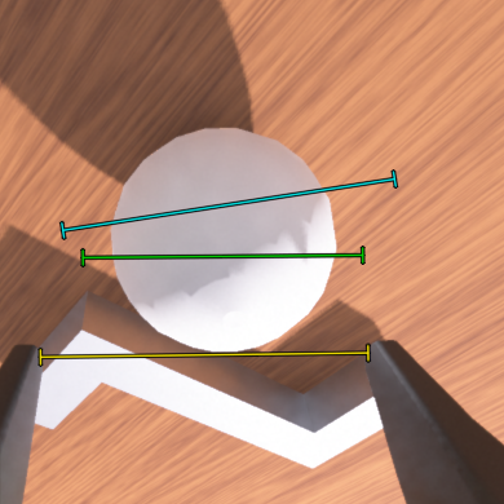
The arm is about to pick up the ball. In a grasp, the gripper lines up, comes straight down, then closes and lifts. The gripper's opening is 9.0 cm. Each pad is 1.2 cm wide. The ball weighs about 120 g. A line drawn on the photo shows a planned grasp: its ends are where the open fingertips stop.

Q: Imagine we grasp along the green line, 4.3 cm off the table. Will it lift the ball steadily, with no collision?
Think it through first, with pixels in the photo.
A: Open fingertips: [82, 257] and [362, 255]
Way in: clear.
The fingers overlap it by 2.8 cm from their tips.
Width at the pads: 6.8 cm
Once gripped, the pads press on it about 10° from head-on.
Weight: about 120 g
Center of mass: [220, 239], 0.1 cm horizontally from the middle of where it's gripped
The pads can hold that.
Answer: Yes
